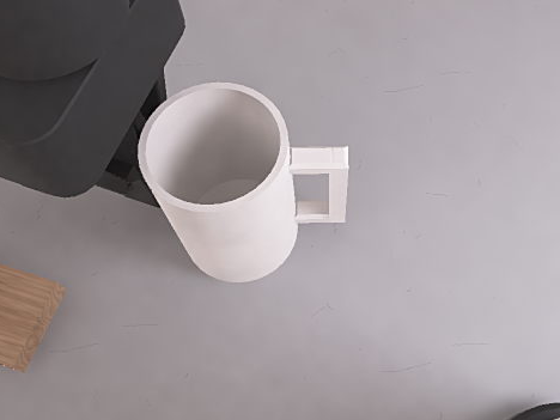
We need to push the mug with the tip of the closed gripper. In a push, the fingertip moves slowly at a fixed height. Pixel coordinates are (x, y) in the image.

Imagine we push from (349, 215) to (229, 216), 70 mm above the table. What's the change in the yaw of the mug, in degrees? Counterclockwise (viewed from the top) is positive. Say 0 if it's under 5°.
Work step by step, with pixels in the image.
In the image, it goes mostly left.
The center of mass is at (242, 196). Projected to the push's height, it's at (235, 172).
The push's line passes below the center of mass.
Pushing left, below the center of mass, turns it clockwise.
Answer: -31
